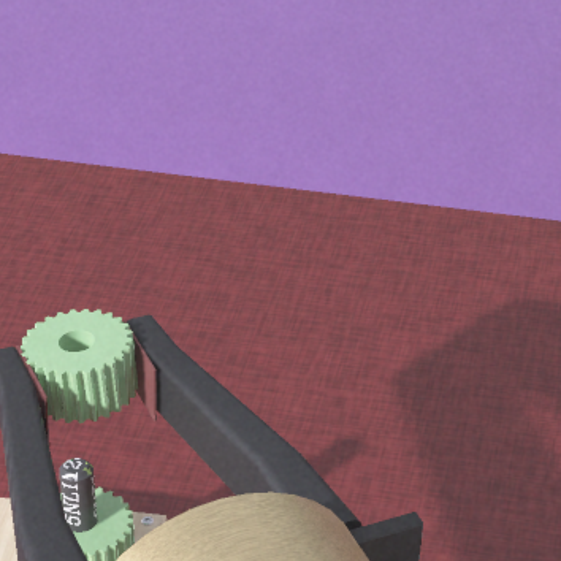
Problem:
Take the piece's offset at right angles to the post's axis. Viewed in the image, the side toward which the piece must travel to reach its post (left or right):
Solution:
Left

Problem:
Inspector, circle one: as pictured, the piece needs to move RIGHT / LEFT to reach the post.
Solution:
Left

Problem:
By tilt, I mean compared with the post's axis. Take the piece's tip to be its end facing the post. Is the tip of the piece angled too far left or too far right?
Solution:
Too far right

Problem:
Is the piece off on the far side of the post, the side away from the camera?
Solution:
Yes

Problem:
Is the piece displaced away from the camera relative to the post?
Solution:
Yes
